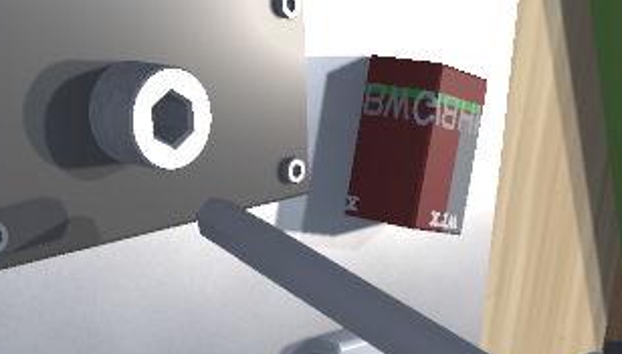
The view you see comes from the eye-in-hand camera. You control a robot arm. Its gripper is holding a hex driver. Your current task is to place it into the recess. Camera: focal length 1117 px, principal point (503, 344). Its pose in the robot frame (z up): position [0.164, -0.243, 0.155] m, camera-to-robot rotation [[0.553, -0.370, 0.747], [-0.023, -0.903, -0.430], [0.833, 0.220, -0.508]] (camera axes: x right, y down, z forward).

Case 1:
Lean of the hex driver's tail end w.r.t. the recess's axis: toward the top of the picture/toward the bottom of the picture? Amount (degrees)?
down, 11 degrees

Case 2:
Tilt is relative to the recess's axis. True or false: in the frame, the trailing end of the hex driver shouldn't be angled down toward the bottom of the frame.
True

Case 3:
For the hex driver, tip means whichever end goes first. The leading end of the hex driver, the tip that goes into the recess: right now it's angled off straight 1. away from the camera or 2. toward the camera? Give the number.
1

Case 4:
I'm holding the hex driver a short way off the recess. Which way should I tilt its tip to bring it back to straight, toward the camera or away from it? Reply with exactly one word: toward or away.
toward

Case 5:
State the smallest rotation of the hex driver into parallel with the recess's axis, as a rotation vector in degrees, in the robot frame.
[-7, 13, 0]

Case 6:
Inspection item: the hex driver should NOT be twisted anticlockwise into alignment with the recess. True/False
True

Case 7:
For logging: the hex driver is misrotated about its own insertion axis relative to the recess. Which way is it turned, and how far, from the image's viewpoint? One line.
counterclockwise 14 degrees

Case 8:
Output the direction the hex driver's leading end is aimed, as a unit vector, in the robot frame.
[0.22, 0.12, -0.97]

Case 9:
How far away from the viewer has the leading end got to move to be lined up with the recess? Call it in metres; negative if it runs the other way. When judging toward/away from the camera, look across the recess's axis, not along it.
-0.006

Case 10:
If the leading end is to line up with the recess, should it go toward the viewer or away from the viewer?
toward

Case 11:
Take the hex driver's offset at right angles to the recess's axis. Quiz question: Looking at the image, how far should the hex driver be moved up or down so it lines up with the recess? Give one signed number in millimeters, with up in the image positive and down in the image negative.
+13 mm

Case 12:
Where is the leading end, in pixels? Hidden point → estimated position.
(213, 216)

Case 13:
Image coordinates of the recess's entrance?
(173, 119)

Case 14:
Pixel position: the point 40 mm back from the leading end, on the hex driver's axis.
(378, 318)

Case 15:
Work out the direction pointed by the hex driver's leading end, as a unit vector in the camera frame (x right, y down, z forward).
[-0.69, -0.40, 0.60]

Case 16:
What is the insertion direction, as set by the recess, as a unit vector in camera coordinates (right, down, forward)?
[-0.83, -0.22, 0.51]

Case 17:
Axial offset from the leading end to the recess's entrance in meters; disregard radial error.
0.005 m

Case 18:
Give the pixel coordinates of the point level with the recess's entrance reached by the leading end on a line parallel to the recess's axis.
(190, 211)

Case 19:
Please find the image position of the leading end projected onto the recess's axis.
(196, 123)
